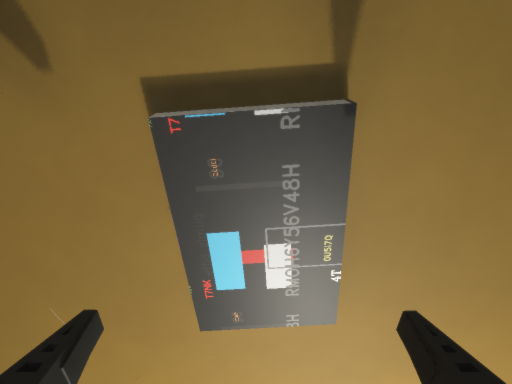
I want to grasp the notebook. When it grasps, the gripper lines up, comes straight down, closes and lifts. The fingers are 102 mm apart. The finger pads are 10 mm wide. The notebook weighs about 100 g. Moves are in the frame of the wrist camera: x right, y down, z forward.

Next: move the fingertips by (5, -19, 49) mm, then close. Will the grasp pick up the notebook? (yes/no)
yes
